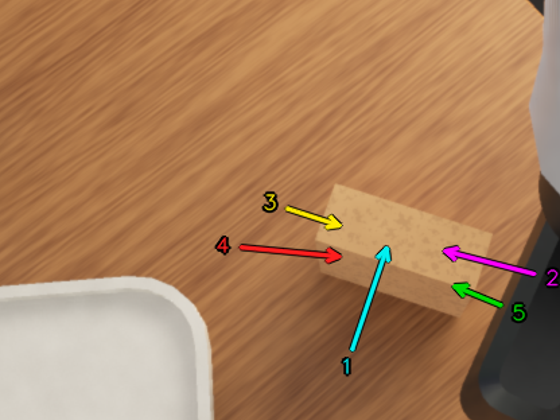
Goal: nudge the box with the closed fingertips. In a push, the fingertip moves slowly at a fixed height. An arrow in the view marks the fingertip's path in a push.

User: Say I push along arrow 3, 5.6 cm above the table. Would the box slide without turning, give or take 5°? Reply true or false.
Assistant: true
